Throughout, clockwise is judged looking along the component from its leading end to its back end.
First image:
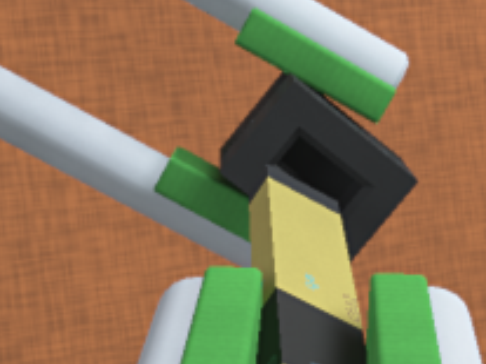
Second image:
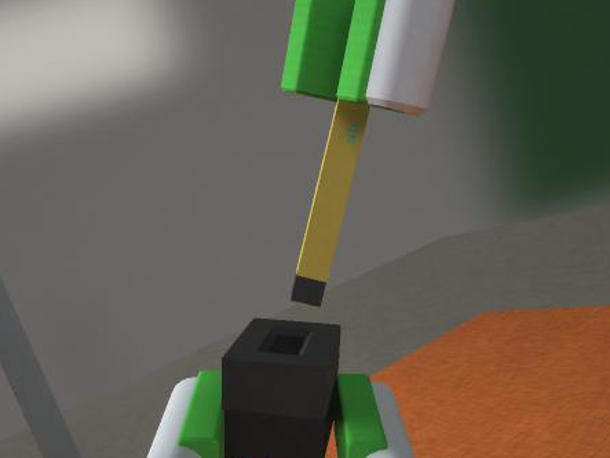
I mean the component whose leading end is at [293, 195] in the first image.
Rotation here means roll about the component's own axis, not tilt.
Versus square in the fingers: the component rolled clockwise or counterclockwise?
counterclockwise
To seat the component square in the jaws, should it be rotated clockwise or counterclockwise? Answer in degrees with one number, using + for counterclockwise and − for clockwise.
-30
